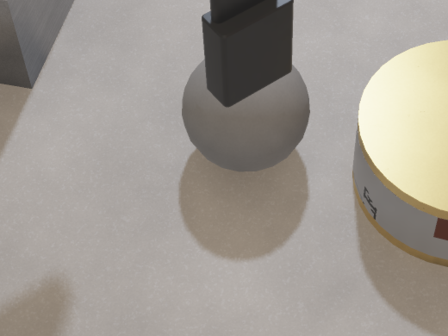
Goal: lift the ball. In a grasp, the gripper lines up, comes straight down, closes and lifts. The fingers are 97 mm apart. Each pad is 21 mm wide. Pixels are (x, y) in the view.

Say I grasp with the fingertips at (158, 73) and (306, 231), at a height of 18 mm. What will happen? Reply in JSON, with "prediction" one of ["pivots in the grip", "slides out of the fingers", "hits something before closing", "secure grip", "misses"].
{"prediction": "secure grip"}
